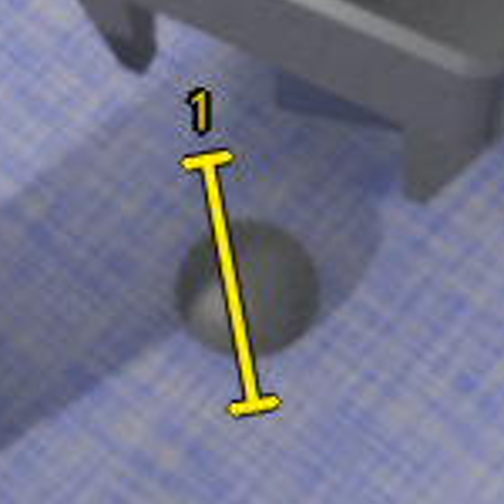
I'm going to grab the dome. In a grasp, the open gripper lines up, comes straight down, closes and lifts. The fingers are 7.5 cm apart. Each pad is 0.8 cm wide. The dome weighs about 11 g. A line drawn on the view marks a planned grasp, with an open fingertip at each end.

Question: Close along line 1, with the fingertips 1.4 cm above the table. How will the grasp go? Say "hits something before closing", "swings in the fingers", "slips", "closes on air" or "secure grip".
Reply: slips
